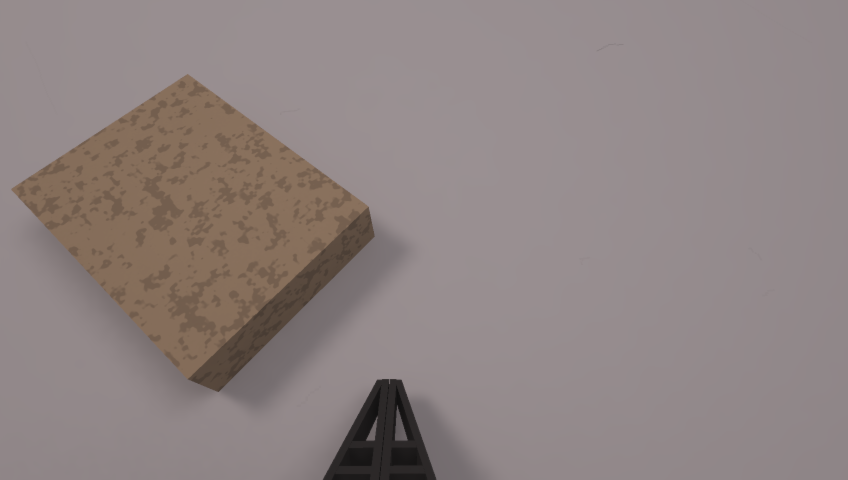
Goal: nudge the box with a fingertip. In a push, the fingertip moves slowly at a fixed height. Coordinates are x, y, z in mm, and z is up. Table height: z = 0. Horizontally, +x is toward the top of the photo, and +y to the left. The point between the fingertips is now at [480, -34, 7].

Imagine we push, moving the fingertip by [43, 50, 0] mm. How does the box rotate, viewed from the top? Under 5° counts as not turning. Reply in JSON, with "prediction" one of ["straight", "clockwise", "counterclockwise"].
{"prediction": "straight"}
